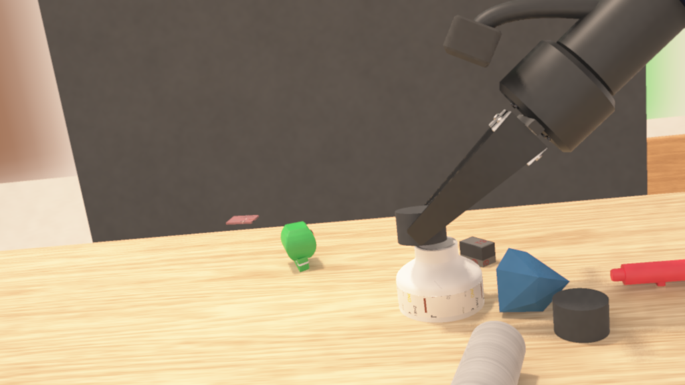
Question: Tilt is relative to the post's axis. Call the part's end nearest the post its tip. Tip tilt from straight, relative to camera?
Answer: 9° toward the camera.
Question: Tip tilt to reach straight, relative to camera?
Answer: 9° away from the camera.
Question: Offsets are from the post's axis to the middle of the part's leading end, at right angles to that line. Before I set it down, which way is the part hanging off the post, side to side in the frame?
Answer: Left
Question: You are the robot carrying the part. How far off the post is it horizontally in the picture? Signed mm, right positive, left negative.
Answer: -9.6 mm
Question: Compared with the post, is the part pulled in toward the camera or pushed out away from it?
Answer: Pulled in
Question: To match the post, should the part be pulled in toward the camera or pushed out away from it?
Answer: Pushed out
